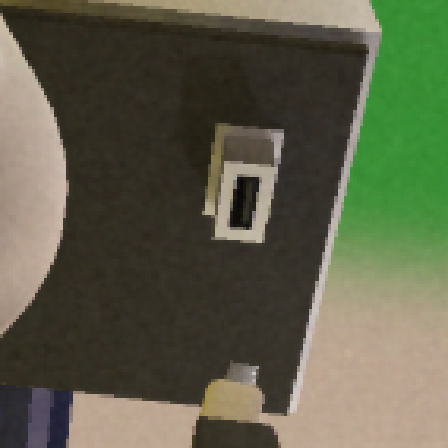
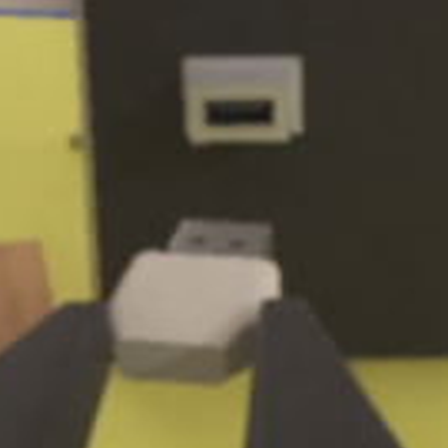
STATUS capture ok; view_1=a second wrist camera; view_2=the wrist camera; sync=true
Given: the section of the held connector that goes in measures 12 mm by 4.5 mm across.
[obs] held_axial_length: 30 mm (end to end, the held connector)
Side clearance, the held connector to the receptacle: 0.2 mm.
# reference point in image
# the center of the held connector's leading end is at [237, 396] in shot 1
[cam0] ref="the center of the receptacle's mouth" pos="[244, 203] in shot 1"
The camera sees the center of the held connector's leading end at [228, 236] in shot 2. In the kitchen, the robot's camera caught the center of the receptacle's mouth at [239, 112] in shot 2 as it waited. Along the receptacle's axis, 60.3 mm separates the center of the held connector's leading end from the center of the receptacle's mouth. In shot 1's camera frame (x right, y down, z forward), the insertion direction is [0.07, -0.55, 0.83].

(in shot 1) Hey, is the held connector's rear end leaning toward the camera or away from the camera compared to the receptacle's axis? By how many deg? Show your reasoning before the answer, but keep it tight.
Tip at [237, 396]
10 mm back along its center line: [229, 429]
If it were straight, that would be at [238, 439]
The difference has a component of 9.7 px toward the camera
At about 5.12 px/mm, that's 9.7 / 5.12 = 1.9 mm
Its rear end leans asin(1.9 / 10) = 11° that way, so its tip points away from the camera
Answer: Toward, 11 degrees

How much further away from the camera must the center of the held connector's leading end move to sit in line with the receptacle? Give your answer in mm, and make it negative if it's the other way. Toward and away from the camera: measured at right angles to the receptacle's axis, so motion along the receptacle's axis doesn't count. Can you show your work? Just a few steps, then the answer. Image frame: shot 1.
Shot 1: tip at [237, 396], receptacle at [244, 203]
Shot 2: tip at [228, 236], receptacle at [239, 112]
Let g be the gap along the axis, d the offset away from shot 1's camera, and s the offset to the right in shot 1
s ≈ -2.1 mm
In shot 1 it looks 30.2 mm out along the axis: 0.48 g + 0.88 d + 0.01 s = 30.2
In shot 2 it looks 2.3 mm across the axis (right is positive): 0.92 d - 0.4 s = 2.3
Solving: g = 60.1 mm, d = 1.6 mm
Answer: -1.6

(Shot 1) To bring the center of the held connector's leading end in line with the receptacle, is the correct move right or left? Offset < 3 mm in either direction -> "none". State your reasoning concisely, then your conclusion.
Tip at [237, 396], receptacle at [244, 203]
Gap along the axis ≈ 60.3 mm
Pushed straight in, it lands at [233, 210]
Its miss has a component of 10.4 px left
Scale that way ≈ 4.89 px/mm
Offset = 10.4 / 4.89 = 2.1 mm
Answer: none

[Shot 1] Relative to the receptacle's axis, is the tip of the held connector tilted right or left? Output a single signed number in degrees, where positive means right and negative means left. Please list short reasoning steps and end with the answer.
Tip at [237, 396]
10 mm back along its center line: [229, 429]
If it were straight, that would be at [238, 439]
The difference has a component of 8.6 px left
At about 6.78 px/mm, that's 8.6 / 6.78 = 1.3 mm
Its rear end leans asin(1.3 / 10) = 7° that way, so its tip points right
Answer: 7
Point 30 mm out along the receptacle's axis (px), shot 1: [247, 282]
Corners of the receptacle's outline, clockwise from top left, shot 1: [236, 174], [260, 177], [251, 230], [228, 227]
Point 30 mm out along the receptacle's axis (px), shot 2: [228, 160]
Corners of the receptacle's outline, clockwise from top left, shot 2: [204, 100], [273, 99], [273, 125], [204, 126]
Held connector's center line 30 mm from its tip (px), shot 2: [170, 362]
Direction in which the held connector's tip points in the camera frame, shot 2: [0.15, -0.41, 0.90]
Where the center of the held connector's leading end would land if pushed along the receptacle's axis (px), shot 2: [249, 122]
